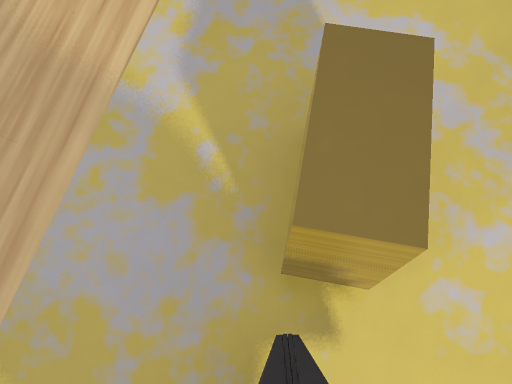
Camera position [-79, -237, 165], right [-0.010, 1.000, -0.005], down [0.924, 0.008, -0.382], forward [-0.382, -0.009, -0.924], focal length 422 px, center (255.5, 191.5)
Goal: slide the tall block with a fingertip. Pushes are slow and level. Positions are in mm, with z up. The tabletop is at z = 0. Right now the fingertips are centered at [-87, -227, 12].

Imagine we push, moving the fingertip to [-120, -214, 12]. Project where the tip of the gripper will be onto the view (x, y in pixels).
[320, 247]

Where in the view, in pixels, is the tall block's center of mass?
[349, 169]

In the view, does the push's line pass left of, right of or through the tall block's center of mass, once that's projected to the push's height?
Through it

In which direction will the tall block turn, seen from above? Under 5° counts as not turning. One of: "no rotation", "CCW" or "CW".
no rotation

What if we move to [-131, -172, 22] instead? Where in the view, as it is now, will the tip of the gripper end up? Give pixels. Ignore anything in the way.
[440, 212]
